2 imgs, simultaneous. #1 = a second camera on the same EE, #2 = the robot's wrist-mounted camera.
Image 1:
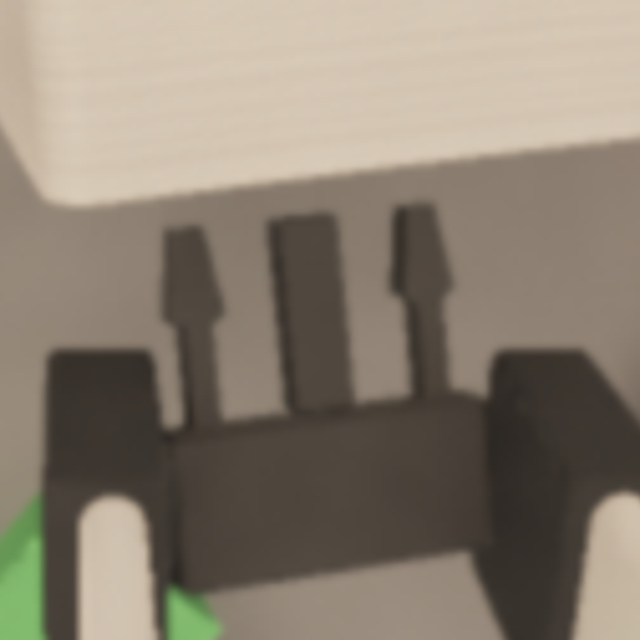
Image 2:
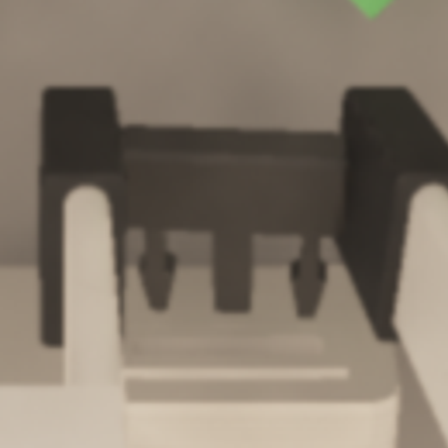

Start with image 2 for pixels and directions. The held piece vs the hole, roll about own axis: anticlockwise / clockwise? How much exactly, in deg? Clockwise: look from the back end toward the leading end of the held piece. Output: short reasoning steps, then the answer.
Across its leading end, its midline runs from (150, 299) to (315, 308)
Matched to the hole, that would run from (150, 302) to (315, 305)
So it's rolled about 3° clockwise
Answer: 3 degrees clockwise
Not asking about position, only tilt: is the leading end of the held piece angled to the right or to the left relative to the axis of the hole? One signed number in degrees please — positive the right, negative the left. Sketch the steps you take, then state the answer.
Leading end at (233, 304)
30 mm back along its center line: (232, 168)
If it were straight, that would be at (228, 135)
The difference has a component of 2.6 px to the right
At about 6.7 px/mm, that's 2.6 / 6.7 = 0.4 mm
Its back end leans asin(0.4 / 30) = 1° that way, so its leading end points to the left
Answer: -1
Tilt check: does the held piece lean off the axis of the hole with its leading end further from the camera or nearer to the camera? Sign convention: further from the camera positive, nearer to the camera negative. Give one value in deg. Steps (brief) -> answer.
If it were straight, the held piece would be seen about 59° from end-on
It's seen about 41° from end-on
Its back end leans 59 - 41 = 18° nearer to the camera, so its leading end points further from the camera
Answer: 18
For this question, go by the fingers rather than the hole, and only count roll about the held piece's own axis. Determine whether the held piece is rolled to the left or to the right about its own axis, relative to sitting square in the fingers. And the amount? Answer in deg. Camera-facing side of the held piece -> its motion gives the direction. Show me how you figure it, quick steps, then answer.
Across its leading end, its midline runs from (150, 299) to (315, 308)
Square in the fingers, that would run from (150, 311) to (314, 296)
So it's rolled about 11° to the left
Answer: 11 degrees left
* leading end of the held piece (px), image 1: (300, 214)
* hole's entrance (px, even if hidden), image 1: (312, 150)
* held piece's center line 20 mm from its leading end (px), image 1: (320, 417)
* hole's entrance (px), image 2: (227, 346)
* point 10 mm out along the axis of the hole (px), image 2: (226, 294)
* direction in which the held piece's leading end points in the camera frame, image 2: [0.11, 0.77, 0.63]
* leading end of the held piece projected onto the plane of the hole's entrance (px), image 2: (233, 340)
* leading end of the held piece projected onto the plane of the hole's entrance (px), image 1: (297, 146)
